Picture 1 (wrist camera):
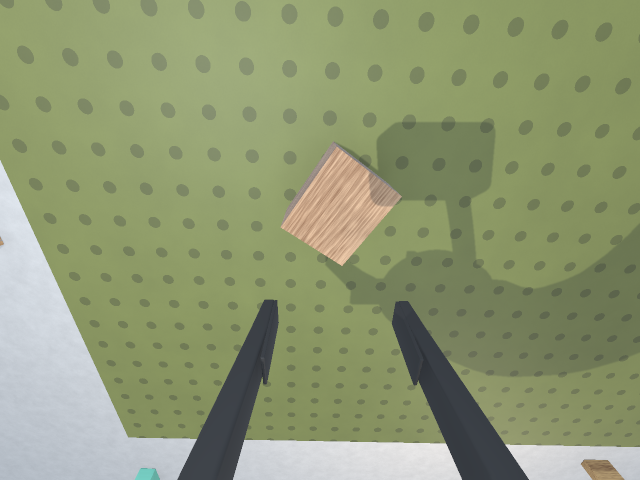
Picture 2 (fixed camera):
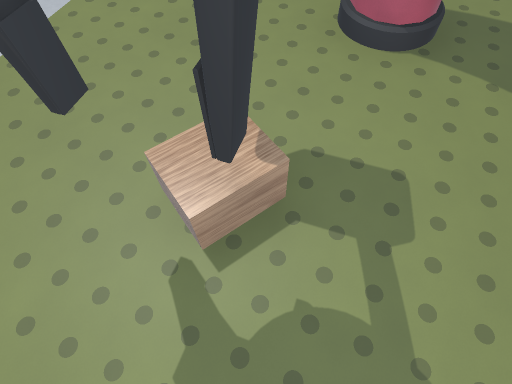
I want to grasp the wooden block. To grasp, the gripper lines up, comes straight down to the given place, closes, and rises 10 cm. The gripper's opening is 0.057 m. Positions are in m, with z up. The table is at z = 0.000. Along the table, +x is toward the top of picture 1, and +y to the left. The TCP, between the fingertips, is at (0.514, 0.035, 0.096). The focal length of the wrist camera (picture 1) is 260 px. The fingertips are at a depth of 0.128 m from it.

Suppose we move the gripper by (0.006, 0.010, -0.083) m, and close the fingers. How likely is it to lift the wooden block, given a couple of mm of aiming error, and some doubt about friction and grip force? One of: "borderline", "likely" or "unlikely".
unlikely
